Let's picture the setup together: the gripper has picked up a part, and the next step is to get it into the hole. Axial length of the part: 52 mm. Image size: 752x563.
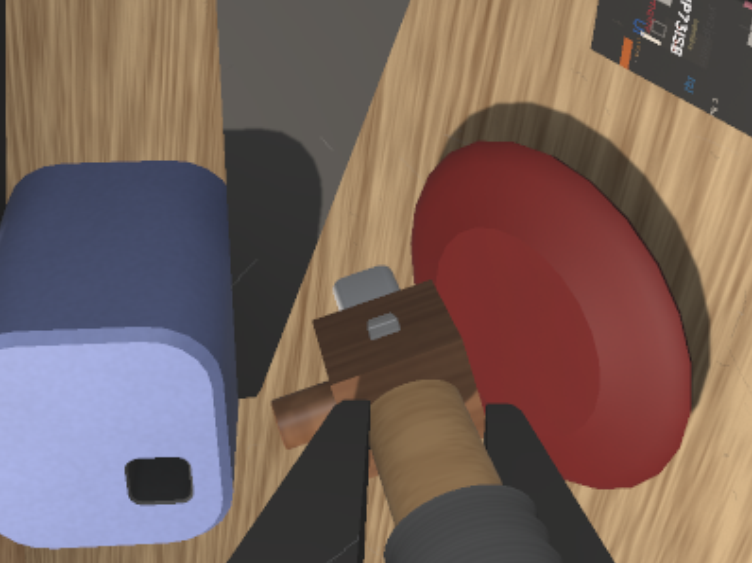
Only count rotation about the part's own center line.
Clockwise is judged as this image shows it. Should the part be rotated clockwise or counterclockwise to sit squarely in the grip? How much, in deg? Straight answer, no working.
17 degrees clockwise
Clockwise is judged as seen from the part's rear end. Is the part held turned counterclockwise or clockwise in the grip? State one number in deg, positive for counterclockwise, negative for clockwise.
17
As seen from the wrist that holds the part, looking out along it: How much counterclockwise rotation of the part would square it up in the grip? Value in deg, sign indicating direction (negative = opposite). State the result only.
-17
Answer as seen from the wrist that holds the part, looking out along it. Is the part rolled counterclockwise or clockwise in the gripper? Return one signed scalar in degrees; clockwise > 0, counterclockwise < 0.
-17
